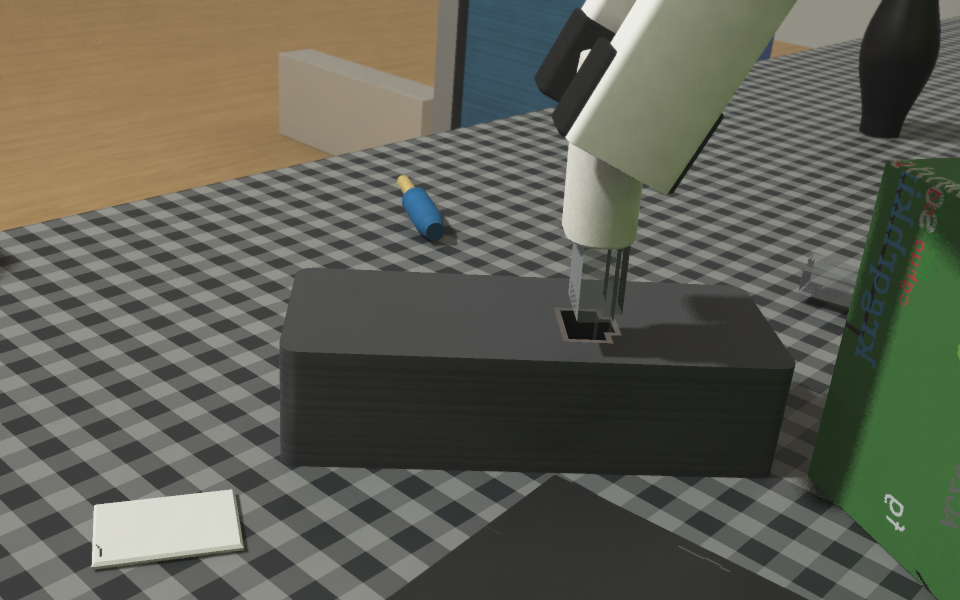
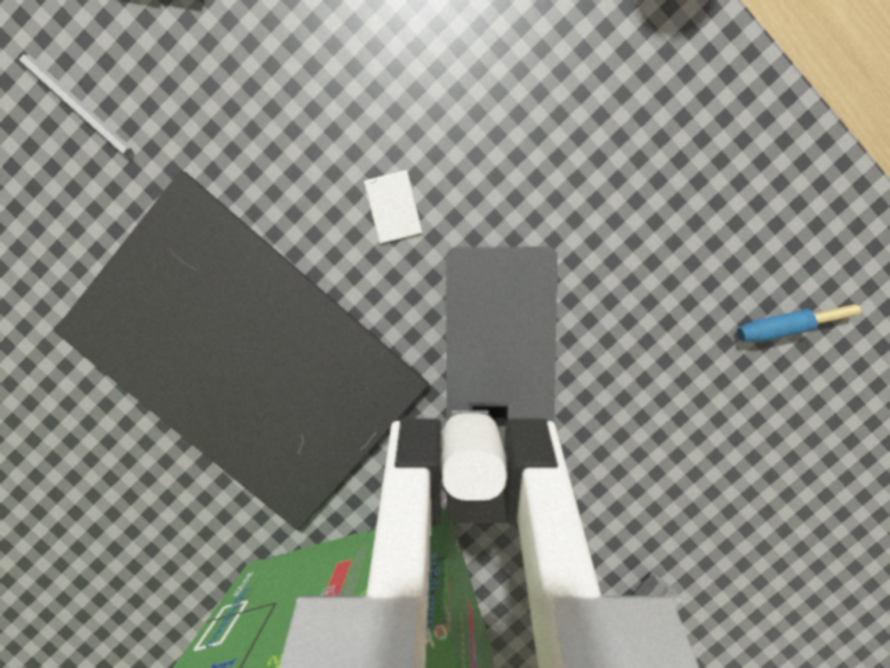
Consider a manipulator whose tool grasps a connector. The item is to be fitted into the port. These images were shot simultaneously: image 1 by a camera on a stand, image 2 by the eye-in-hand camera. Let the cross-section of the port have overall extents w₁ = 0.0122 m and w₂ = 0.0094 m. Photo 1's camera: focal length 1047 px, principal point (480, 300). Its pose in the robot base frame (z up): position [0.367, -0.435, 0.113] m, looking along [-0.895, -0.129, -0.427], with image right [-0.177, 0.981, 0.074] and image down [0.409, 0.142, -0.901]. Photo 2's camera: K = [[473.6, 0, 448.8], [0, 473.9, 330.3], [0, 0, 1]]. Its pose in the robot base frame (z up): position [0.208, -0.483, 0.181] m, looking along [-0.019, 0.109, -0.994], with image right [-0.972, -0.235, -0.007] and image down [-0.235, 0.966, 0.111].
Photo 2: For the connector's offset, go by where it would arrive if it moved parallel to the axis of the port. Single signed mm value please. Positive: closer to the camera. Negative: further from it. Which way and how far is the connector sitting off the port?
1.9
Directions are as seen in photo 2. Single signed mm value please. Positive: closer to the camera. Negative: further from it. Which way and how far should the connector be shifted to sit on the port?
-1.9
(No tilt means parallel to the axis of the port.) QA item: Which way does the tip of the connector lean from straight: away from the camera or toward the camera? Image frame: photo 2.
The tip leans 2° away from the camera.
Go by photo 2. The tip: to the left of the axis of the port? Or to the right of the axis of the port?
Left
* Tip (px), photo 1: (590, 308)
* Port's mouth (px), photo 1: (582, 325)
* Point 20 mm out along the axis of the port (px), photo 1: (595, 228)
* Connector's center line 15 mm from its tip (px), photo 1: (598, 233)
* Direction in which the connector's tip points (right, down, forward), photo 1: [-0.05, 0.90, 0.44]
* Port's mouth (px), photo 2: (490, 415)
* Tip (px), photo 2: (469, 420)
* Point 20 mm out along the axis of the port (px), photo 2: (495, 435)
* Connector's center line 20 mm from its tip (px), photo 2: (471, 439)
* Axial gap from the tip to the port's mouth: 7.0 mm
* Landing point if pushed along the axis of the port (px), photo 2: (468, 414)
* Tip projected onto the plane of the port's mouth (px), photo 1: (585, 342)
